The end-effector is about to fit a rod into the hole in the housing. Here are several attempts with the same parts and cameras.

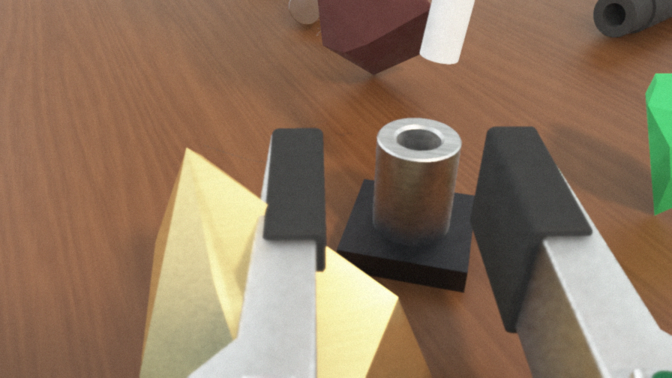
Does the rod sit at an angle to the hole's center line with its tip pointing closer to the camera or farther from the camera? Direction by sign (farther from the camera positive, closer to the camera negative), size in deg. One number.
-5
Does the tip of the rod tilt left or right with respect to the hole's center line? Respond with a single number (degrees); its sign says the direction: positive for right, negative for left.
-8
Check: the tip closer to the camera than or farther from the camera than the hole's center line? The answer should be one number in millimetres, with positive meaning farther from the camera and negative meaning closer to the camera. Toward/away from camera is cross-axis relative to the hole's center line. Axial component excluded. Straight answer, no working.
7.2

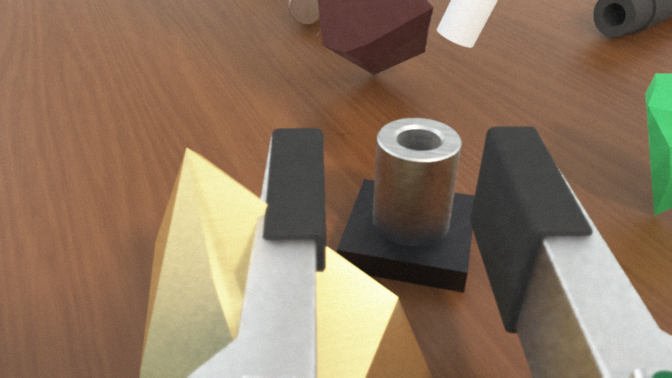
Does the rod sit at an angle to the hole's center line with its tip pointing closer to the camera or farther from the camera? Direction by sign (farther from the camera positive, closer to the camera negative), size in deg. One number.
-7
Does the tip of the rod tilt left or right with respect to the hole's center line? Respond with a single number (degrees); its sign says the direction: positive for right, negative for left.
-20
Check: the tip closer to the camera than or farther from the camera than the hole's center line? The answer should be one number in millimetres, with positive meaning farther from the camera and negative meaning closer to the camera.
7.1

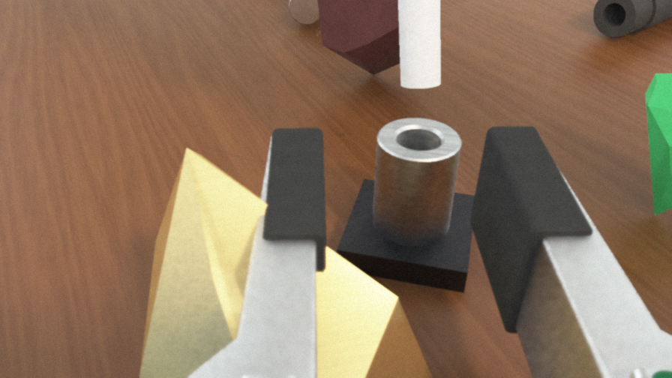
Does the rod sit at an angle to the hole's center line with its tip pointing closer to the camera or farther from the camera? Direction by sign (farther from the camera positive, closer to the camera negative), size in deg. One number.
-13
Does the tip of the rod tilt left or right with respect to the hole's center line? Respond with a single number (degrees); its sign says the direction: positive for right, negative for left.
7
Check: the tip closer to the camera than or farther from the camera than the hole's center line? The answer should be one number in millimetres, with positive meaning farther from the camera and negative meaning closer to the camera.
1.4

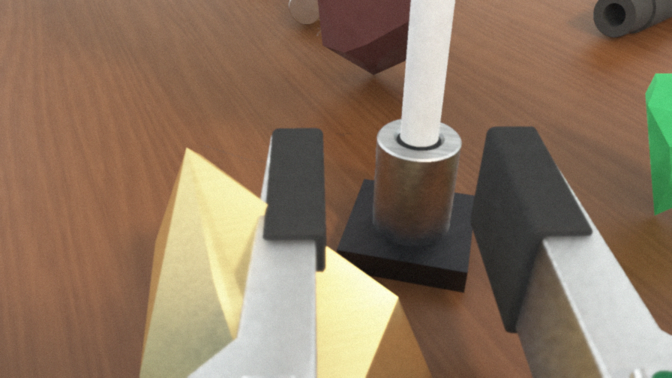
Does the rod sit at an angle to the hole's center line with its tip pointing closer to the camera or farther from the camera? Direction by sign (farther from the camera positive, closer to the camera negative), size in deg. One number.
0
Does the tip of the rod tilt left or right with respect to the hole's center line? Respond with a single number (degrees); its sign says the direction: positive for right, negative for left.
0
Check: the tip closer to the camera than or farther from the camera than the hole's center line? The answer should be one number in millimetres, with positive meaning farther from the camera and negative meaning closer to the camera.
0.0

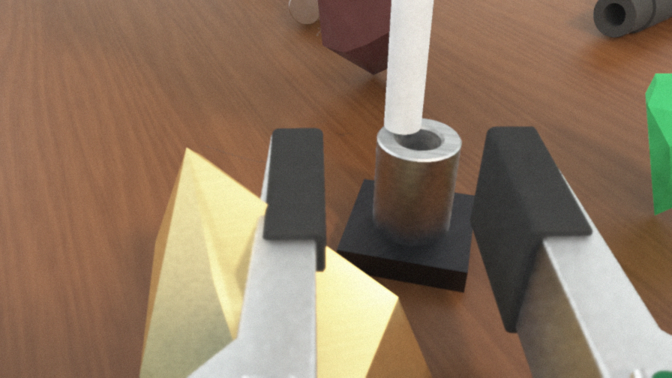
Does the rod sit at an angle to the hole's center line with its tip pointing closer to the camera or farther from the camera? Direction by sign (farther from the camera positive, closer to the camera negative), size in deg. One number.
0
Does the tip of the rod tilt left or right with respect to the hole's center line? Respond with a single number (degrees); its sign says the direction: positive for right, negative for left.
0
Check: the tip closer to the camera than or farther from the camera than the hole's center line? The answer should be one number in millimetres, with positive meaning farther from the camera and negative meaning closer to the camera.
4.9

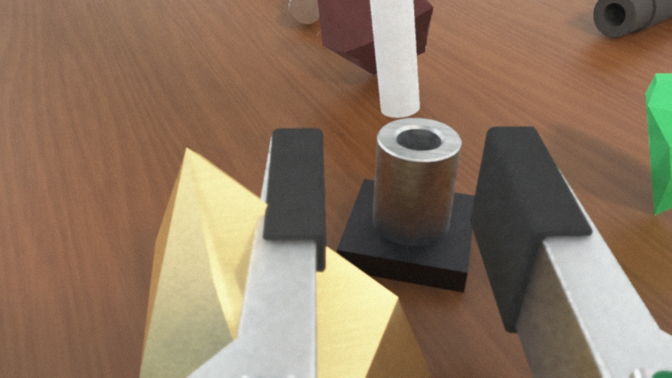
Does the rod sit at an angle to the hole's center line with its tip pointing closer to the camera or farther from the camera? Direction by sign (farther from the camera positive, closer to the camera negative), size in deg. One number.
0
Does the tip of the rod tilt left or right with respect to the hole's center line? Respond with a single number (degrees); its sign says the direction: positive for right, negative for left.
8
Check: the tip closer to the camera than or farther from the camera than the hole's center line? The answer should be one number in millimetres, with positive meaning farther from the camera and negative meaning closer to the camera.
0.7

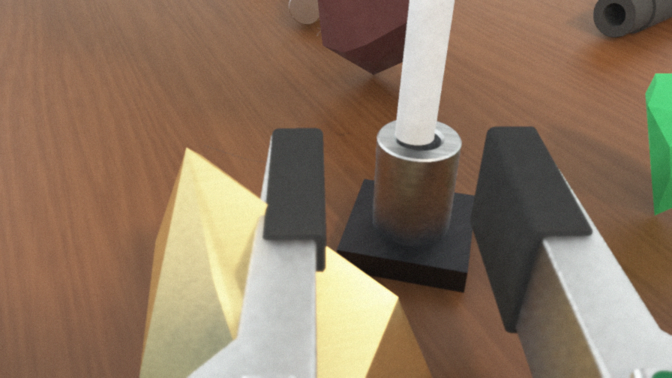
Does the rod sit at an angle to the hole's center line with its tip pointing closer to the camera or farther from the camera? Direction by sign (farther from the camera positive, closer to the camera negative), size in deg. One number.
-3
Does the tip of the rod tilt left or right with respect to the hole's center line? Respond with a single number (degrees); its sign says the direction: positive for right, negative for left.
-2
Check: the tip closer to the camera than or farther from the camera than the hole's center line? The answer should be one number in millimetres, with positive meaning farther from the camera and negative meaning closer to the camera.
-3.7

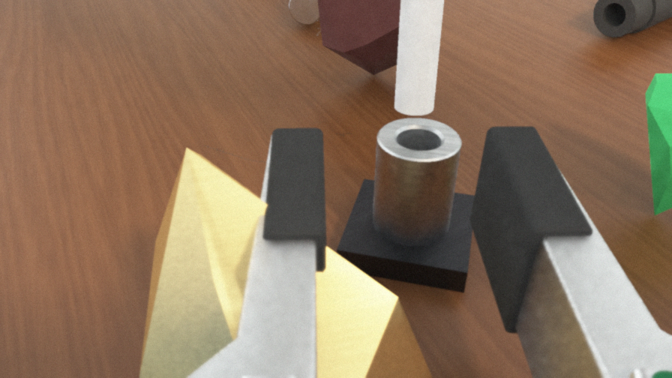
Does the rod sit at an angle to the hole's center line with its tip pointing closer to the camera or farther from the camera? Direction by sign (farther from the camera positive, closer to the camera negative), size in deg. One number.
-4
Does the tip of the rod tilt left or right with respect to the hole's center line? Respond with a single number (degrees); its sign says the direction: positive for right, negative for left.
1
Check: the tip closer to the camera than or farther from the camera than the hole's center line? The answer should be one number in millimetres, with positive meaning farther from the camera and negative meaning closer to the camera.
0.1
